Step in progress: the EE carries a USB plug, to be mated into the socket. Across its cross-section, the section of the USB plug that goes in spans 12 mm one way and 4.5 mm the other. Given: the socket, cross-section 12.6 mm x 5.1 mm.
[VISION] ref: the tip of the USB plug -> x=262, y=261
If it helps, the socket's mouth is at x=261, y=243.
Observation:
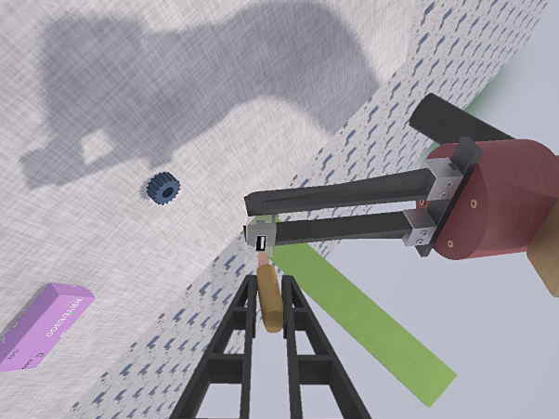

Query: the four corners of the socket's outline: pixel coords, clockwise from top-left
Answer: x=256, y=235, x=266, y=235, x=264, y=251, x=255, y=251

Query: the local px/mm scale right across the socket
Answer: 1.8

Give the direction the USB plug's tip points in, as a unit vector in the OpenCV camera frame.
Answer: [-0.13, -0.55, 0.82]

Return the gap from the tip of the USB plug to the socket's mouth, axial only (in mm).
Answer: 15.7 mm

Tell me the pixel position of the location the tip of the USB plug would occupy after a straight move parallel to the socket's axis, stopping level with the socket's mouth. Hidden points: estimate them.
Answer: x=261, y=238

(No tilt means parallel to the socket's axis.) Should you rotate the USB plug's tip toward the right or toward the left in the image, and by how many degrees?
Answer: Toward the right, 5°

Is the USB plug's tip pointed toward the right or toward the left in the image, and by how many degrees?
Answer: Toward the left, 5°

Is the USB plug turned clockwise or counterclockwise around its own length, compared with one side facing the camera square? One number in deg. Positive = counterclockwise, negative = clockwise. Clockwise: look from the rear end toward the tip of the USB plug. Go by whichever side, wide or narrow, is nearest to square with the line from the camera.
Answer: -8

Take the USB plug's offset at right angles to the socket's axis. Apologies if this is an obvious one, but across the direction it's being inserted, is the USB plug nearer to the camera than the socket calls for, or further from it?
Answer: nearer

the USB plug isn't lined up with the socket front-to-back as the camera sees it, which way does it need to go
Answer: back, away from the camera

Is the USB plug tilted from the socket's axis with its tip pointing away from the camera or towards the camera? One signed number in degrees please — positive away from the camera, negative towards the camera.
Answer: 11
